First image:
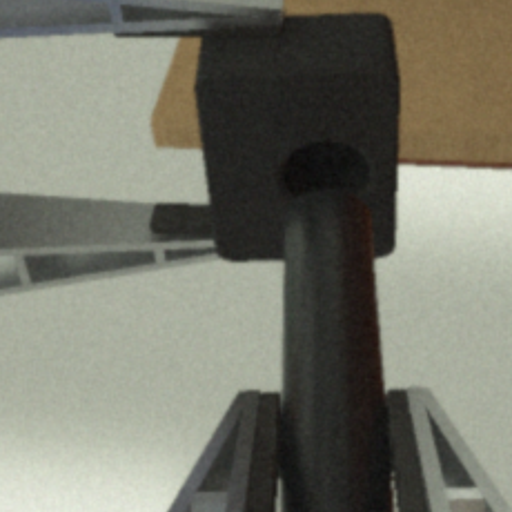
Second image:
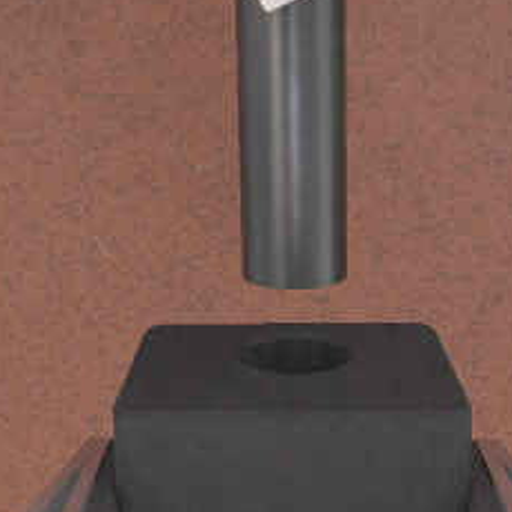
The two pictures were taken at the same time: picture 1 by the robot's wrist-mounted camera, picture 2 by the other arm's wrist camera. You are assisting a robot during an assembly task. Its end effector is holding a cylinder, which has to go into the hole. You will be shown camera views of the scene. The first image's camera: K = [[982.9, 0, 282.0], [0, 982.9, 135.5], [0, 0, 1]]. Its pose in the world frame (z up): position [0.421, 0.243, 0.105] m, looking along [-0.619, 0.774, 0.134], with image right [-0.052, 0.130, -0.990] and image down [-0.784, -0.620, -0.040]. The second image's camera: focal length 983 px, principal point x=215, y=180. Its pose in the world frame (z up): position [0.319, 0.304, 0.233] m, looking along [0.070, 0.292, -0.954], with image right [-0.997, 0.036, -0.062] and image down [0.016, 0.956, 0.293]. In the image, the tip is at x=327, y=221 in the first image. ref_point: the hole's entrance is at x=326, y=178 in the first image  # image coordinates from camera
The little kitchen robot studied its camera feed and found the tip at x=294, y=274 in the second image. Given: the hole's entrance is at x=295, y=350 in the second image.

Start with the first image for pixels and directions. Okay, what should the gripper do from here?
It's lined up and straight, so push it straight in.
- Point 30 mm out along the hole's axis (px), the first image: x=330, y=322
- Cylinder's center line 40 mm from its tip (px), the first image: x=334, y=450
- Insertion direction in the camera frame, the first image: [0.01, -0.62, 0.78]
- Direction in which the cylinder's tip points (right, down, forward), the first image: [0.01, -0.62, 0.78]
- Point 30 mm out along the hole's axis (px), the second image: x=292, y=117
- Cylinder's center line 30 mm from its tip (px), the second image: x=290, y=34
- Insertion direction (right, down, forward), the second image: [0.03, 0.98, 0.18]
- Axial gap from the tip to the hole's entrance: 10.1 mm
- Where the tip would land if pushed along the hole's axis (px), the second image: x=295, y=350
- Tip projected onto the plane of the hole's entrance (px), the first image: x=326, y=178
